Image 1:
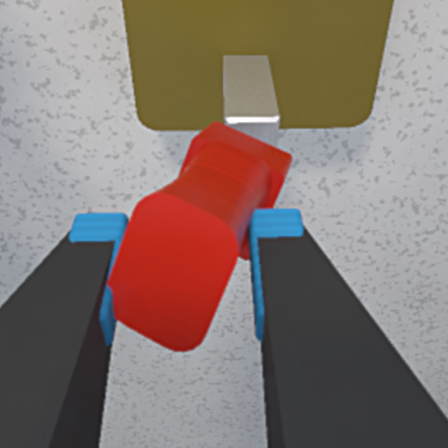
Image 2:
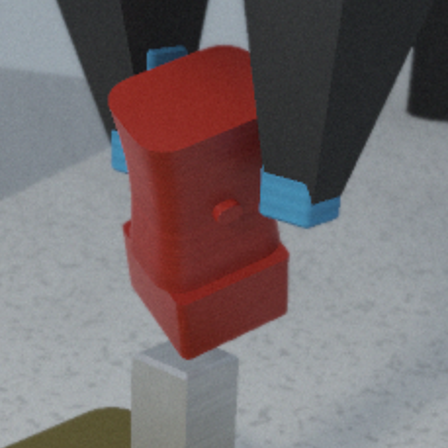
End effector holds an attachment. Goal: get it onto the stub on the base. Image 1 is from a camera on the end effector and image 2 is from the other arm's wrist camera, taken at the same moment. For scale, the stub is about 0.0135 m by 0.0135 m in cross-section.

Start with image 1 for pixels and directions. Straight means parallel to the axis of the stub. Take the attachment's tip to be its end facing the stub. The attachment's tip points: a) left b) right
b
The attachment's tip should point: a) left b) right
a
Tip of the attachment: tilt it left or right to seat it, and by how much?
Left by 14°
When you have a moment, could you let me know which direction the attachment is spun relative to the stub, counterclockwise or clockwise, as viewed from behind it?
Clockwise
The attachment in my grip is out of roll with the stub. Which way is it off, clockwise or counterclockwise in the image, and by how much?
Clockwise, by 18°.
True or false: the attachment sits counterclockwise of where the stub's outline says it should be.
False.
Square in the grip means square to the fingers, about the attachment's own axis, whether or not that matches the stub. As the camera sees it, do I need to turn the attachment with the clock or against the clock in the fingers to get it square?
against
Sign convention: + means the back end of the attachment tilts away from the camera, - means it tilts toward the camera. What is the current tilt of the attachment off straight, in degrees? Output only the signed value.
-26
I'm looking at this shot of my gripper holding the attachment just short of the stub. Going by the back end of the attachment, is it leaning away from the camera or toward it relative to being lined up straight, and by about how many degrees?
Toward the camera, 26°
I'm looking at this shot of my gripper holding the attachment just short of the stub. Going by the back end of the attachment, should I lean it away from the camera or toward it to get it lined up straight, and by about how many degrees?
Away from the camera, 26°
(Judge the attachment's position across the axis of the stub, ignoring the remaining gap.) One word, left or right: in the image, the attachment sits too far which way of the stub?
left
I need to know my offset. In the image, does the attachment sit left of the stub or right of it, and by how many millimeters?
Left of it, 4.2 mm
